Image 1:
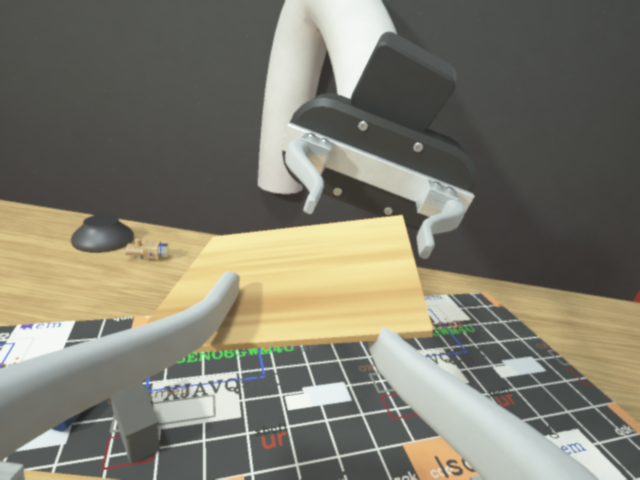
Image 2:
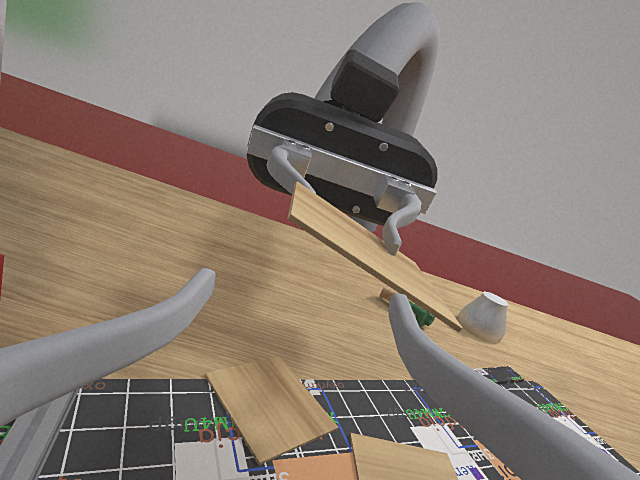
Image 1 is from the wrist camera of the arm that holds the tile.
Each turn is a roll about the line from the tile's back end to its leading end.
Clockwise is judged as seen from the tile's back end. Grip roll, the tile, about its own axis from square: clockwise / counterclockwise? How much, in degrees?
16° counterclockwise
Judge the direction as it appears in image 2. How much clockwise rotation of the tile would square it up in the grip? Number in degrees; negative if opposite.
-16
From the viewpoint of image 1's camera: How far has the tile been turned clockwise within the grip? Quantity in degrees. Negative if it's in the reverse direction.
-16
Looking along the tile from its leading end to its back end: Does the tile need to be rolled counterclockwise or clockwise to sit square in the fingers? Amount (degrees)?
16° counterclockwise
